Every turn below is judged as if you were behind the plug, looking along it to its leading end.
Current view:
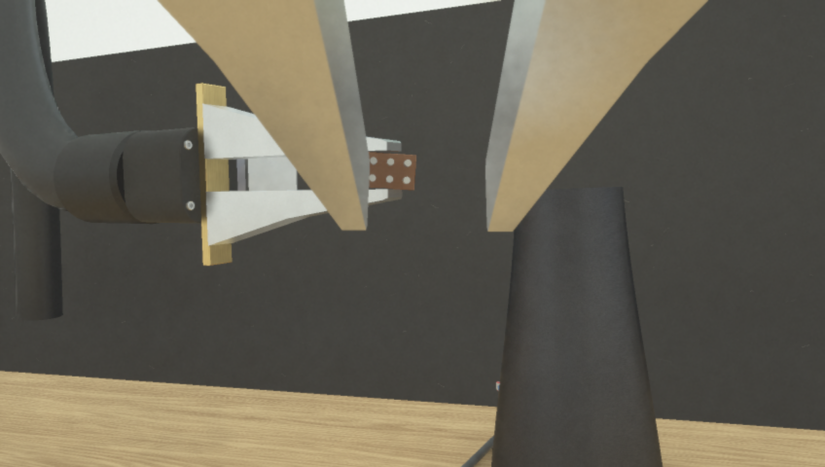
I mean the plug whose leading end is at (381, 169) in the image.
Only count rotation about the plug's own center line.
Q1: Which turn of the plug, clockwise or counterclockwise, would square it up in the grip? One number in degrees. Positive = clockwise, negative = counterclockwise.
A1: 5

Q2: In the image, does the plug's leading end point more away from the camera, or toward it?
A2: Toward
